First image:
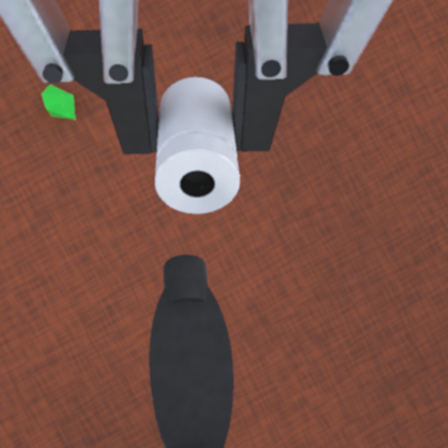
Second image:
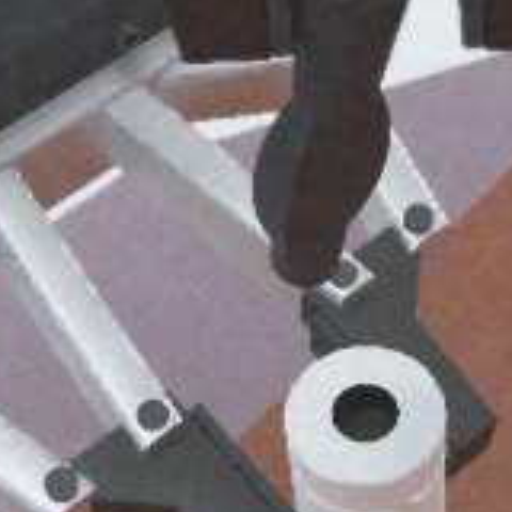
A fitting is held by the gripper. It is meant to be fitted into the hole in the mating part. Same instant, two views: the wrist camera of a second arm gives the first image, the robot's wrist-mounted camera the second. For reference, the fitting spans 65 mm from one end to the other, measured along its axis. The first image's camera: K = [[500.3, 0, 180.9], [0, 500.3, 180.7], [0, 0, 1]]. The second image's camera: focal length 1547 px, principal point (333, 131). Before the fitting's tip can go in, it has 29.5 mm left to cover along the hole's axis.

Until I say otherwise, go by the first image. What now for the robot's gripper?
Tilt the fitting's back end 3° to the left and 10° nearer to the camera, pivoting on its tip. Move the fitting 2.9 mm to the right and 5.5 mm further from the camera. Then push it straight in.
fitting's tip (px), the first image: (184, 265)
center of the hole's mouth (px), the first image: (197, 184)
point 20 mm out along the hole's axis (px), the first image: (199, 246)
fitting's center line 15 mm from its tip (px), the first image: (189, 343)
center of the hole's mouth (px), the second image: (365, 412)
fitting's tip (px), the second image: (304, 258)
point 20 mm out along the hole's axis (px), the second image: (359, 321)
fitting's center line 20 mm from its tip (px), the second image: (322, 158)
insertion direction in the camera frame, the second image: [0.05, 0.66, 0.75]
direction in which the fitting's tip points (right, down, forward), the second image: [-0.11, 0.58, 0.81]
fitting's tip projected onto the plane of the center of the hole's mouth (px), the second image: (319, 398)
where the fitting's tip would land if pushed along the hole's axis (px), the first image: (184, 166)
